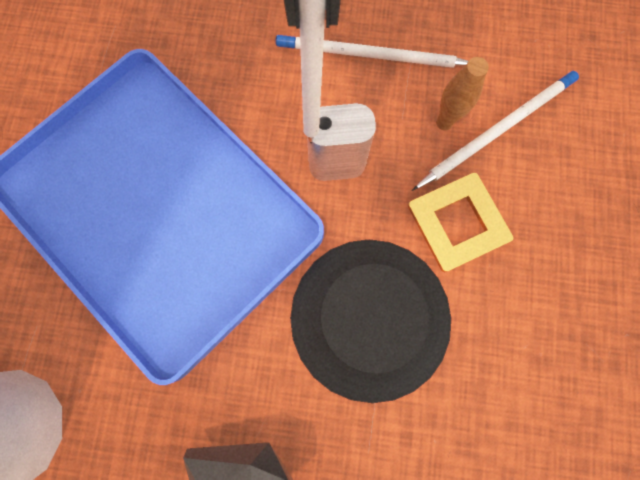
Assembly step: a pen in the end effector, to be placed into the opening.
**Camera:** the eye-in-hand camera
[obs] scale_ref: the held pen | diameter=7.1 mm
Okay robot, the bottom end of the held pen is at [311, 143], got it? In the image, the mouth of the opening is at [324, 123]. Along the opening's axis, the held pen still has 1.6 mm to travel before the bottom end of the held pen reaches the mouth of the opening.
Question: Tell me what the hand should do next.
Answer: Tilt the pen's top 4 degrees away from the viewer, pivoting on its lower end. Move the pen 7 mm to the right and 11 mm away from the viewer. Then guide it straight in.
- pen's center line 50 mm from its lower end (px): [311, 95]
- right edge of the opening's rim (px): [332, 123]
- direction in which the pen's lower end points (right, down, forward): [-0.02, 0.14, 0.99]
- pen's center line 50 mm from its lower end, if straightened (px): [308, 87]
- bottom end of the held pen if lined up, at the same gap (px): [324, 121]
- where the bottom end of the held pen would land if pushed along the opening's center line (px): [311, 144]
